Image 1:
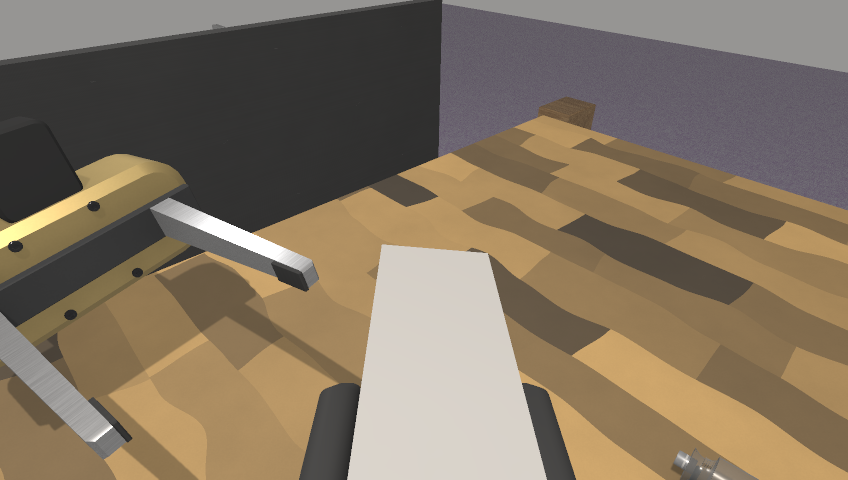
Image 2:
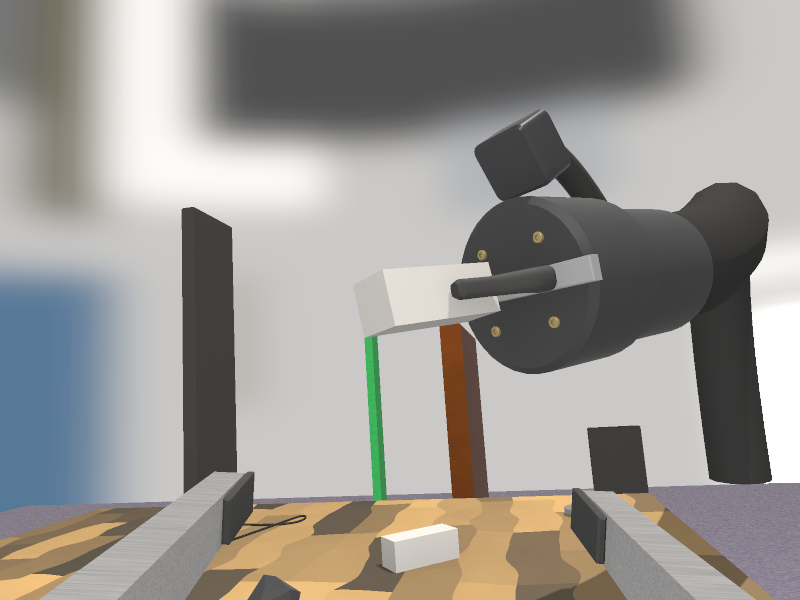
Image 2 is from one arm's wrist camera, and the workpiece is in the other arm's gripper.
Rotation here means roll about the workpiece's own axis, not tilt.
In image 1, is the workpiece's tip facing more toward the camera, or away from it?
away
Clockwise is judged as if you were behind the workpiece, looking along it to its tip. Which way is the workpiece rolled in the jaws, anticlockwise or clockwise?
clockwise
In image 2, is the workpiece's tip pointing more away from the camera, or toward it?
toward
